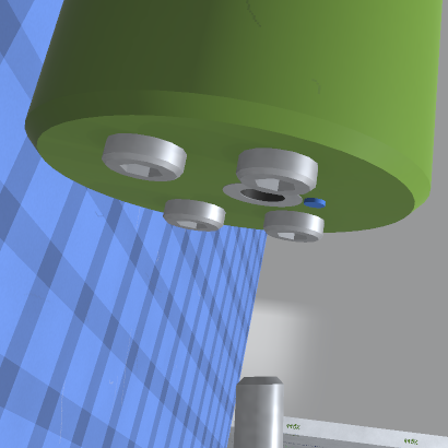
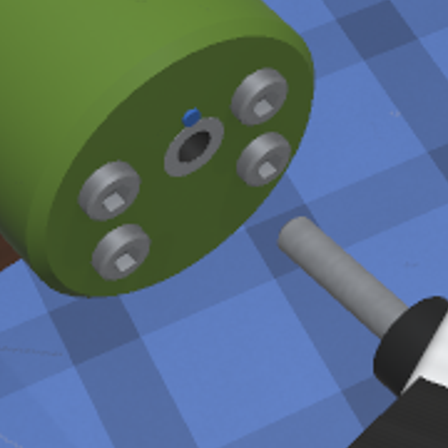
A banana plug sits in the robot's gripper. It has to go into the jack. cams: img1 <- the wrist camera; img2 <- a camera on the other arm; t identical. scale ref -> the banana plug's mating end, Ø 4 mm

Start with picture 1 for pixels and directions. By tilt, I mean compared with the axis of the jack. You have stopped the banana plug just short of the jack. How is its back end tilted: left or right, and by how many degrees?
Right, 6.9°
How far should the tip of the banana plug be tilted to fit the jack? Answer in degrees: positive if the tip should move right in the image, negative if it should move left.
+6.9°
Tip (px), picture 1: x=260, y=376
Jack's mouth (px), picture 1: x=262, y=195
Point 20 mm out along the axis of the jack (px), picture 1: x=224, y=429
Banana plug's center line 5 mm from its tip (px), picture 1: x=258, y=442
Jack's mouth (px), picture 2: x=194, y=147
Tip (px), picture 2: x=290, y=230
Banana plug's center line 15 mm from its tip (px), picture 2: x=391, y=320
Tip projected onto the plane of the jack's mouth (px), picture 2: x=192, y=132
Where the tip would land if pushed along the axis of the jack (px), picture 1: x=287, y=197
